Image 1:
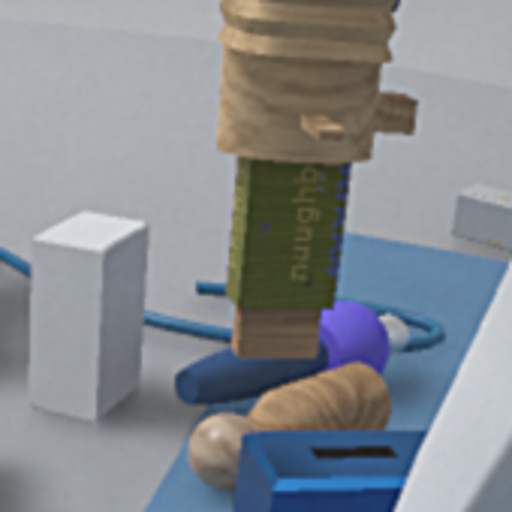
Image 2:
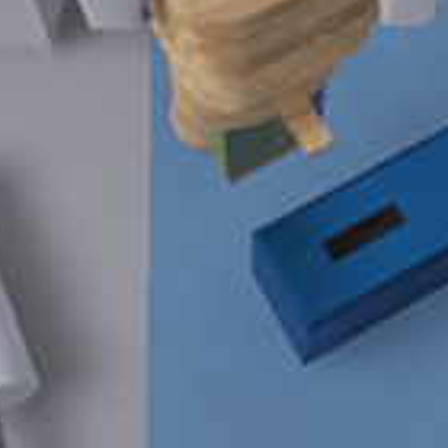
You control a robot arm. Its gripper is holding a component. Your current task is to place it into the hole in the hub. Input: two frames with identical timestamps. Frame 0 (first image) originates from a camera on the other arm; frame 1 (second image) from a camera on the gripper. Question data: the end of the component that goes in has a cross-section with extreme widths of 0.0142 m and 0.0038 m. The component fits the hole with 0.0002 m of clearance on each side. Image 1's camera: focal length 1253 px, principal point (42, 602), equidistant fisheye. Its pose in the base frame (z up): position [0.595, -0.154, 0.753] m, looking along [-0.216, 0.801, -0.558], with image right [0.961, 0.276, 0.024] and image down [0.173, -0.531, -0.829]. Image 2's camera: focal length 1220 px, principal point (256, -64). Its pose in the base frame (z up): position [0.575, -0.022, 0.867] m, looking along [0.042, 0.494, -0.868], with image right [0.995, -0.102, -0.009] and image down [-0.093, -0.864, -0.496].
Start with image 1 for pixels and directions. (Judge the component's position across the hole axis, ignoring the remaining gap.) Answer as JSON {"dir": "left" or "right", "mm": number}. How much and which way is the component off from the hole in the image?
{"dir": "left", "mm": 15.6}

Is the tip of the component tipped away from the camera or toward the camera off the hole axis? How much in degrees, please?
0 degrees

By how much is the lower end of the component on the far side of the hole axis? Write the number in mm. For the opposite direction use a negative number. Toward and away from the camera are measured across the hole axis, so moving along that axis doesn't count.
+11.9

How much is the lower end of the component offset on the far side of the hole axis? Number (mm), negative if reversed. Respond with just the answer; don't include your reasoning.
+11.9

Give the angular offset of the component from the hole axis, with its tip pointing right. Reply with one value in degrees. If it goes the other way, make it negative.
0

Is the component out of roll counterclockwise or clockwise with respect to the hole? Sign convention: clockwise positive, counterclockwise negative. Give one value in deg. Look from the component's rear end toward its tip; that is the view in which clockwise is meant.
0
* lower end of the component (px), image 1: (273, 353)
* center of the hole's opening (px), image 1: (354, 452)
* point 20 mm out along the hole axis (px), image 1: (371, 340)
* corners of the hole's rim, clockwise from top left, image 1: (308, 447), (390, 446), (398, 457), (316, 459)
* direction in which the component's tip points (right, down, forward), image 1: [-0.02, 0.83, 0.56]
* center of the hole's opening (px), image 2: (364, 232)
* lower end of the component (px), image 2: (262, 156)
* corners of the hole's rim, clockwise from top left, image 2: (320, 241), (394, 201), (407, 222), (333, 264)
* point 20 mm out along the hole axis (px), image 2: (373, 195)
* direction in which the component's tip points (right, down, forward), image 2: [0.01, 0.50, 0.87]
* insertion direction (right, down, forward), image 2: [0.01, 0.50, 0.87]
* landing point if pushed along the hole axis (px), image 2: (263, 177)
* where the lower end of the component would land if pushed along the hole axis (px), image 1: (267, 409)
